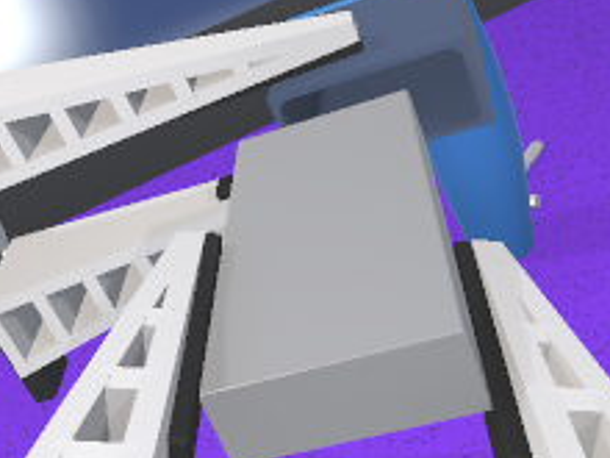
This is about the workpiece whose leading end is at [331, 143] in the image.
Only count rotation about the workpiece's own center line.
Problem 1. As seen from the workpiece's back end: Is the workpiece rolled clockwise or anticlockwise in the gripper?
anticlockwise

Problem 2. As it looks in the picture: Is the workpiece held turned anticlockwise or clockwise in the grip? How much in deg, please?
anticlockwise, 21°
